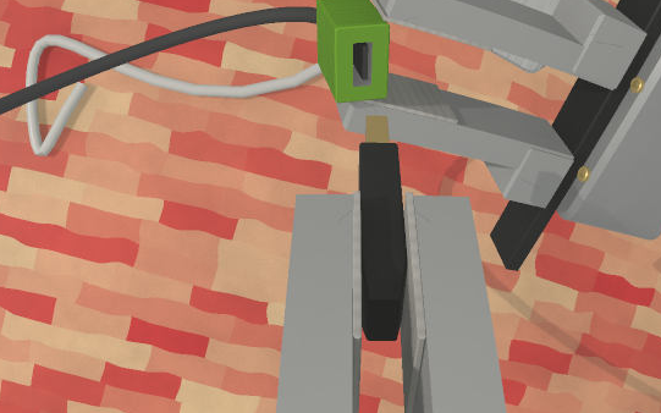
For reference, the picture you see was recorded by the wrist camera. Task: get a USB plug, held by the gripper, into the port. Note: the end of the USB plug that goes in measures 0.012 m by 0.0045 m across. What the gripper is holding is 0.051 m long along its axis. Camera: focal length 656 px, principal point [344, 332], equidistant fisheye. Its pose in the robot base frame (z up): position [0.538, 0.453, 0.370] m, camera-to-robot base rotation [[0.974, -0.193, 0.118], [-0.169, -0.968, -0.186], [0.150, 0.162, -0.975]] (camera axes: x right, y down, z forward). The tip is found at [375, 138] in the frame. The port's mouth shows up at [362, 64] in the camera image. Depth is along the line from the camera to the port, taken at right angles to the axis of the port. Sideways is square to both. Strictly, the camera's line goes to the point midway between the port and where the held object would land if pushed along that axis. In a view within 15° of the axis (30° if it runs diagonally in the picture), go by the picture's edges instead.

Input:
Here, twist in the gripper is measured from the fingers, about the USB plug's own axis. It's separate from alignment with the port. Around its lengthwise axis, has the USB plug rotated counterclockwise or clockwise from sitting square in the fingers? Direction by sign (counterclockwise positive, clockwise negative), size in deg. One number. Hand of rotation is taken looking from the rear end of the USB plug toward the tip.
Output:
0

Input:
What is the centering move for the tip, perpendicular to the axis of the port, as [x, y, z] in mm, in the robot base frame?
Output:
[4.6, 2.5, 2.1]

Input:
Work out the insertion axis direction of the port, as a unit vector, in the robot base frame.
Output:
[0.00, 0.63, -0.78]

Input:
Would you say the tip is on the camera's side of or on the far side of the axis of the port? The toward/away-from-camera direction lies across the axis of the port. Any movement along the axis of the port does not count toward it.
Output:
Far side

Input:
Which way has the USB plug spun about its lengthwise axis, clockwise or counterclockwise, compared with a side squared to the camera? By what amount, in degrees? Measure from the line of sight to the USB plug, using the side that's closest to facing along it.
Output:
4° clockwise

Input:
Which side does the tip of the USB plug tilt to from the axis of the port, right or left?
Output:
Right

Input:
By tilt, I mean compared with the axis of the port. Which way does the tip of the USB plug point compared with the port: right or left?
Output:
Right

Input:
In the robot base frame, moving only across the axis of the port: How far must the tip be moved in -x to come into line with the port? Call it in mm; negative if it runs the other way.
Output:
-4.6

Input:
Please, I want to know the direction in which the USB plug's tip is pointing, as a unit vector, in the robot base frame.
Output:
[0.23, 0.63, -0.74]

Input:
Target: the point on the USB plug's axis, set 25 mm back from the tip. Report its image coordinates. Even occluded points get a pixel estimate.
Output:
[379, 213]

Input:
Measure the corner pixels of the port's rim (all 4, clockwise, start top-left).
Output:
[353, 43], [372, 41], [371, 85], [352, 87]

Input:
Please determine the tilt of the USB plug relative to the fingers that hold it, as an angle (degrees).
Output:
0

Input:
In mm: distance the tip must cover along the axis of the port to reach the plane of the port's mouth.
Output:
29.6 mm

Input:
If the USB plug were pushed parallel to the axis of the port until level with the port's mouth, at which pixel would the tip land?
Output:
[344, 78]

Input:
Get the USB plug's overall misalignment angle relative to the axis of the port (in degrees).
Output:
14
